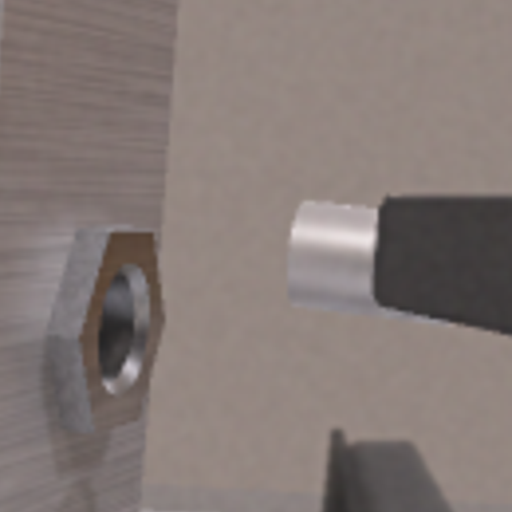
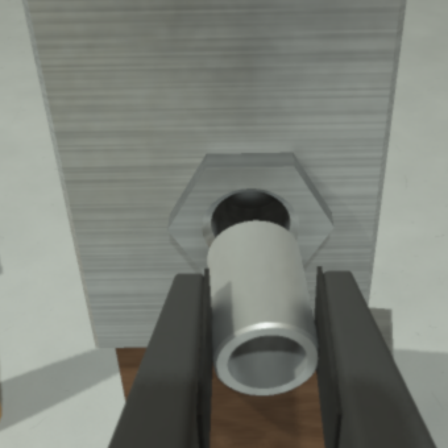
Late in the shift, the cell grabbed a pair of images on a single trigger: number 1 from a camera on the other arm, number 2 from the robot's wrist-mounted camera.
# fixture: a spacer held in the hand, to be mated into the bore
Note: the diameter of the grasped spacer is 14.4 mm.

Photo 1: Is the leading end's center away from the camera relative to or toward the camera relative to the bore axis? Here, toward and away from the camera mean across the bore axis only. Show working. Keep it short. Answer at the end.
Photo 1: leading end at (299, 253), bore at (124, 329)
Photo 2: leading end at (253, 257), bore at (250, 228)
Let g be the gap along the axis, d the offset away from photo 1's camera, and s the offset downward in photo 1
s ≈ -13.0 mm
In photo 1 it looks 22.3 mm out along the axis: 0.93 g + 0.37 d + 0.01 s = 22.3
In photo 2 it looks 0.4 mm across the axis (right is positive): 1.0 d - 0.09 s = 0.4
Solving: g = 24.4 mm, d = -0.8 mm
So: Toward

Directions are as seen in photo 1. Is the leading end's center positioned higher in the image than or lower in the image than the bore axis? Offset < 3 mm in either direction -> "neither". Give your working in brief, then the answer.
Leading end at (299, 253), bore at (124, 329)
Gap along the axis ≈ 24.5 mm
Pushed straight in, it lands at (132, 236)
Its miss has a component of 92.8 px up in the image
Scale that way ≈ 7.12 px/mm
Offset = 92.8 / 7.12 = 13.0 mm
So: Higher

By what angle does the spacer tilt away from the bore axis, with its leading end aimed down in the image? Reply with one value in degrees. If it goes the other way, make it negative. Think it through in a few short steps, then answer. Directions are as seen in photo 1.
Leading end at (299, 253)
10 mm back along its center line: (371, 262)
If it were straight, that would be at (371, 261)
The difference has a component of 1.1 px down in the image
At about 7.47 px/mm, that's 1.1 / 7.47 = 0.1 mm
Its back end leans asin(0.1 / 10) = 1° that way, so its leading end points up in the image
So: -1

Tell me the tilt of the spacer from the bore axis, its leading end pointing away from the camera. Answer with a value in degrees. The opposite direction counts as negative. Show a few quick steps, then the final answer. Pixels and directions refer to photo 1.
If it were straight, the spacer would be seen about 74° from end-on
It's seen about 78° from end-on
Its back end leans 78 - 74 = 4° away from the camera, so its leading end points toward the camera
So: -4
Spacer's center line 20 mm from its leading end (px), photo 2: (266, 353)
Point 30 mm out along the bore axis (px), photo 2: (253, 341)
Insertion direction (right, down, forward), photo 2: [-0.01, -0.63, 0.78]
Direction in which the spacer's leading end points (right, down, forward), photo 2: [-0.08, -0.64, 0.76]
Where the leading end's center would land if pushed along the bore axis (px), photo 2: (251, 171)

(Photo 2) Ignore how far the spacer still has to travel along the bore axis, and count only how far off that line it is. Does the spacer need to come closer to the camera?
No.

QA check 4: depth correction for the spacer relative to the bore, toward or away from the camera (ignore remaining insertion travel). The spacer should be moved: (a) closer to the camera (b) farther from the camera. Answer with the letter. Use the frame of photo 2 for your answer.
b
